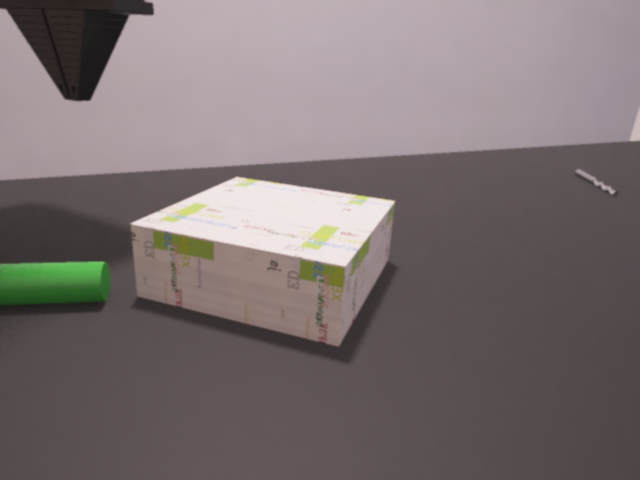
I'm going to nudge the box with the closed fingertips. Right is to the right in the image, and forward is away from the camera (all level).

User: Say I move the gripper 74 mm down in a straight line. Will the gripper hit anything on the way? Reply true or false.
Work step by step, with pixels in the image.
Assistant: Path of the gripper's tip: [77, 100] to [92, 223]
Height above the table: 68 mm to -6 mm
After 68 mm, a finger hits the table at [85, 215].
Answer: true
